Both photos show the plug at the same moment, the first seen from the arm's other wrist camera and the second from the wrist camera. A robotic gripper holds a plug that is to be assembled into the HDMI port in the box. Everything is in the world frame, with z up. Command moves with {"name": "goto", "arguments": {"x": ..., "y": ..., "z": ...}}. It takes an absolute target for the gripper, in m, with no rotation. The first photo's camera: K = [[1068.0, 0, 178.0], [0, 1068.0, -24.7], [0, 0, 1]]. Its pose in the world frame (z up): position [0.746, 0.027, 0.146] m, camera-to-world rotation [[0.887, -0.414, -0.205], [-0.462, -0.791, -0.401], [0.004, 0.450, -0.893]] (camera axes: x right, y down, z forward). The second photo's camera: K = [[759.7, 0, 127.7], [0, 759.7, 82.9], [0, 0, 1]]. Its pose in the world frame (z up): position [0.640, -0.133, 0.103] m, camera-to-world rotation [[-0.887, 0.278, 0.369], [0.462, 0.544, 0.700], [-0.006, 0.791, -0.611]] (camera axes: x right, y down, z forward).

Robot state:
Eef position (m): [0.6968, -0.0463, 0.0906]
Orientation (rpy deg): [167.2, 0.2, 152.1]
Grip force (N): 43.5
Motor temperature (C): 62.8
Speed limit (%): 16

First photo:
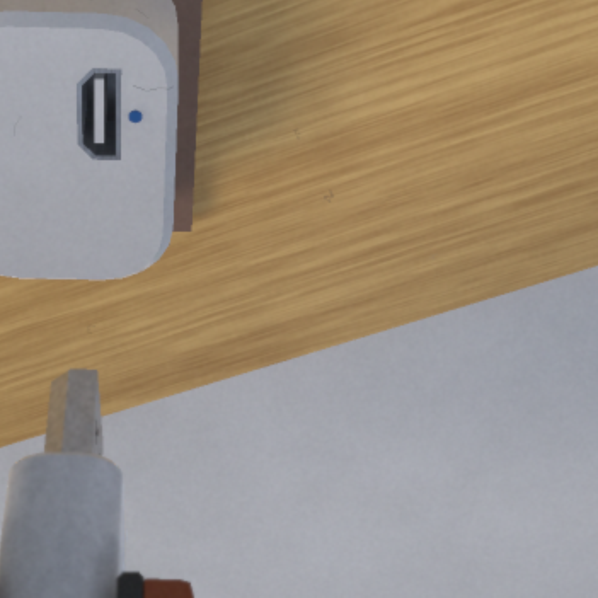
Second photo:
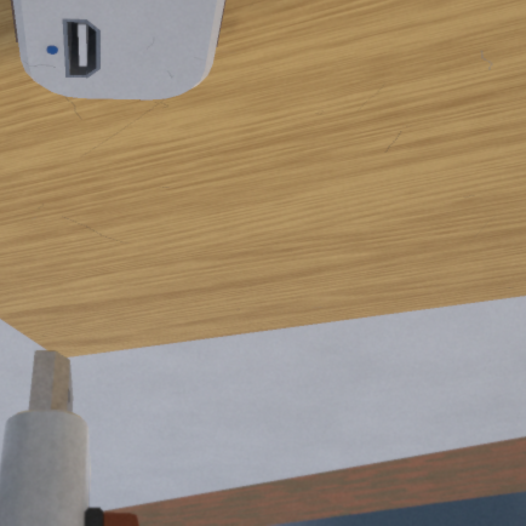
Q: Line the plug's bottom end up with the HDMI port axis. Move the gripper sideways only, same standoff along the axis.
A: {"name": "goto", "arguments": {"x": 0.6940, "y": -0.0485, "z": 0.0906}}

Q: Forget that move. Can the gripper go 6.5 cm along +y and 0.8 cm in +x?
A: {"name": "goto", "arguments": {"x": 0.7048, "y": 0.0187, "z": 0.0906}}
